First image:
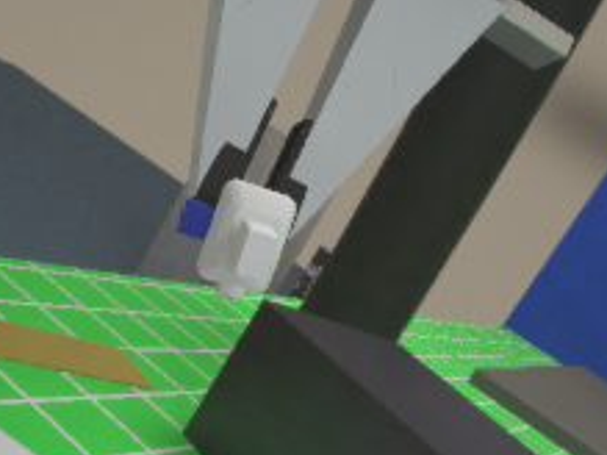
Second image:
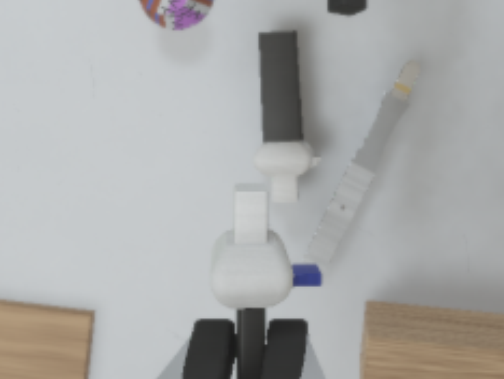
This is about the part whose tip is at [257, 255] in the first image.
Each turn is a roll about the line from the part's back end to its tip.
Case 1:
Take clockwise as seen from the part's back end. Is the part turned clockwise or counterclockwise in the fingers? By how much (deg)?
clockwise, 10.0°
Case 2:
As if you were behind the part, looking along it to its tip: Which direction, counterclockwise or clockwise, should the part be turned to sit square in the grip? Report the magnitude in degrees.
counterclockwise, 10.0°
